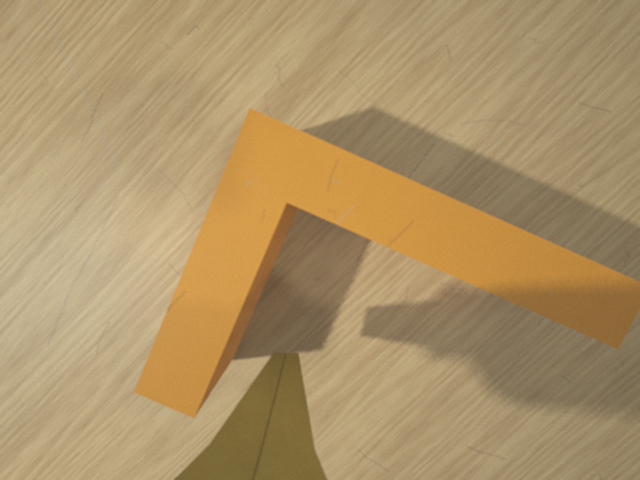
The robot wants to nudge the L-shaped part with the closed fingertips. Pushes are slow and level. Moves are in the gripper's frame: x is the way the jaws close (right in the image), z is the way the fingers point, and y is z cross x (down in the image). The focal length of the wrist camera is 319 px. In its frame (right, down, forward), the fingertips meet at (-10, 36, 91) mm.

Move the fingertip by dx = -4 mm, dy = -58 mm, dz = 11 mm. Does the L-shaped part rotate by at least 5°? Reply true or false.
true
